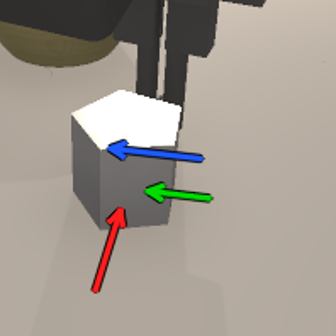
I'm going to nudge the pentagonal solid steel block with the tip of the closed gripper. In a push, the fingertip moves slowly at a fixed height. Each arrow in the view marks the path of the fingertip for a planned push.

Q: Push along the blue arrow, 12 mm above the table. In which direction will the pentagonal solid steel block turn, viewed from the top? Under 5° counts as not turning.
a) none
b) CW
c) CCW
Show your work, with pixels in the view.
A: The push goes from [200, 158] to [110, 148].
In the view, it goes mostly left.
The center of mass is at [128, 160]. Projected to the push's height, it's at [127, 176].
The push's line passes above the center of mass.
Pushing left, above the center of mass, turns it counterclockwise.
Answer: c
